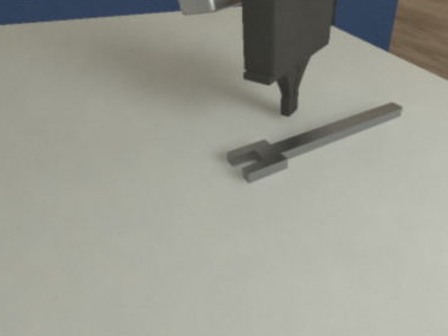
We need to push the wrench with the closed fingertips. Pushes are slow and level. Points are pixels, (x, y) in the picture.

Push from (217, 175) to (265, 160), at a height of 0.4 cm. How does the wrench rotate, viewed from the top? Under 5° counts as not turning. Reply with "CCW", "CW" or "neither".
neither
